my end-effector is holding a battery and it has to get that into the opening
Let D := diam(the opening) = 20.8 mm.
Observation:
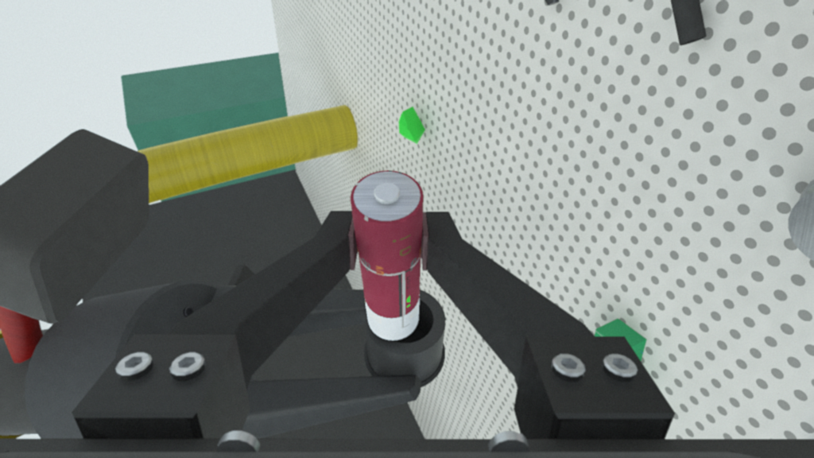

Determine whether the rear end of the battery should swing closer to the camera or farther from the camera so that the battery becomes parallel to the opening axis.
farther

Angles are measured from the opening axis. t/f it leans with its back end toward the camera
true

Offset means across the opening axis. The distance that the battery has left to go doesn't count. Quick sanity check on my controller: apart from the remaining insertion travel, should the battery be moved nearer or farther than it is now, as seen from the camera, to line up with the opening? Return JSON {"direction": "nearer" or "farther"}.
{"direction": "farther"}

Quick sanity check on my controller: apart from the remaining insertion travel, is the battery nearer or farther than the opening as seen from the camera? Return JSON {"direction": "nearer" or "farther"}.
{"direction": "nearer"}

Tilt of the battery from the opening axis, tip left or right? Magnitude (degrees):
1 deg right
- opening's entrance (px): (405, 318)
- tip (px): (393, 316)
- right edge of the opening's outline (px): (433, 318)
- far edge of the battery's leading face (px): (393, 294)
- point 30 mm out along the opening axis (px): (406, 264)
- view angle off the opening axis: 35 deg
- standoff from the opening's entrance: 3.4 mm
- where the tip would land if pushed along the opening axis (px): (393, 322)
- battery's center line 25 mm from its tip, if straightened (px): (392, 271)
